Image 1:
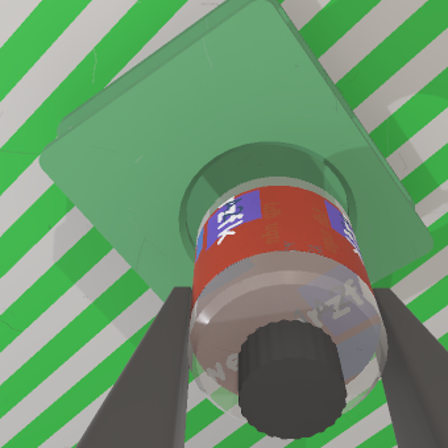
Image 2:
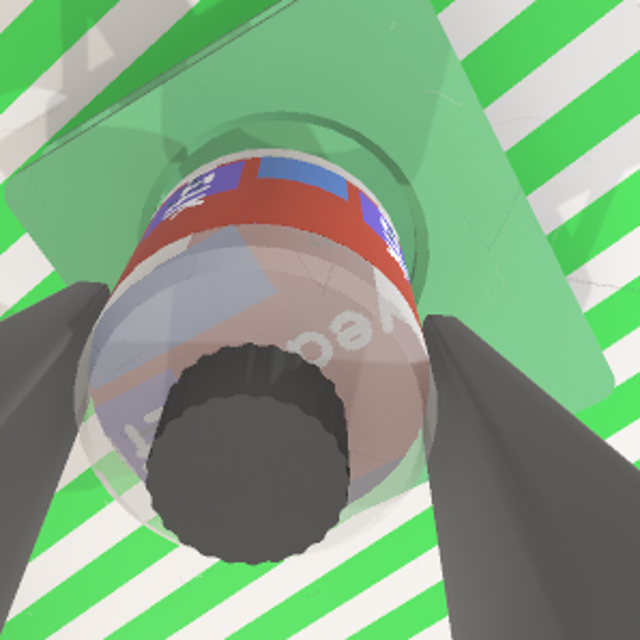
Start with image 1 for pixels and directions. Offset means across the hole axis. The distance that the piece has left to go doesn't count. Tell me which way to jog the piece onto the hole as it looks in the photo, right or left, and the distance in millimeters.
Left, 1 millimeter

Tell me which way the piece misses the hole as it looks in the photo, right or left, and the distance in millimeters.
Right, 1 millimeter

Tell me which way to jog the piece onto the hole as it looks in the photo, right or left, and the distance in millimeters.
Left, 1 millimeter

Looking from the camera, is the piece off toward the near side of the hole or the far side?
Far side

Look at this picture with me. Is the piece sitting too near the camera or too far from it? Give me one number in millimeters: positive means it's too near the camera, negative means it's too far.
-1 mm
